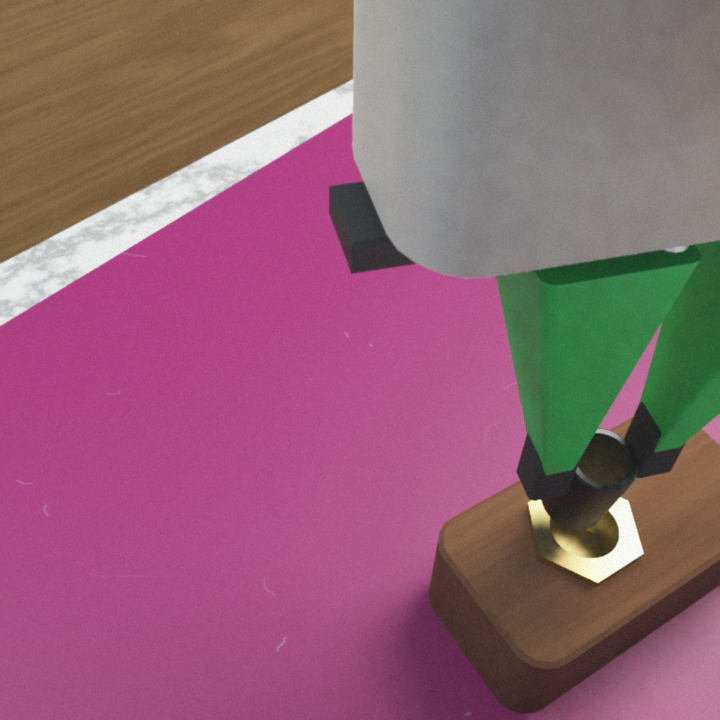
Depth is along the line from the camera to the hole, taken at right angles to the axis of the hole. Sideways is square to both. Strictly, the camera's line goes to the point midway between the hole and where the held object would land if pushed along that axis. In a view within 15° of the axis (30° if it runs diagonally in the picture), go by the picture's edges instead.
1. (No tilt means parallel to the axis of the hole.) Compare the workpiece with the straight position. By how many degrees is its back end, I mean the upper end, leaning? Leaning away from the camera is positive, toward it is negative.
-6°

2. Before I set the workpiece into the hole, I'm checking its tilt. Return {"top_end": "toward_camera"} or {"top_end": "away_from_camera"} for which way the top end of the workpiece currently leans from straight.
{"top_end": "toward_camera"}

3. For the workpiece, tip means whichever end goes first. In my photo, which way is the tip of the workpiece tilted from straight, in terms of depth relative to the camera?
Away from the camera

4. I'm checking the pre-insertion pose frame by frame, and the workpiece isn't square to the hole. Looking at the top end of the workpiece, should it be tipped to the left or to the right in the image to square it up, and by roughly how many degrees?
To the left, about 7°

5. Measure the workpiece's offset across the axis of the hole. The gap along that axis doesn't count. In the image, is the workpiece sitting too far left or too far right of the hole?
Left

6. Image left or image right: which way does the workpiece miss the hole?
Image left
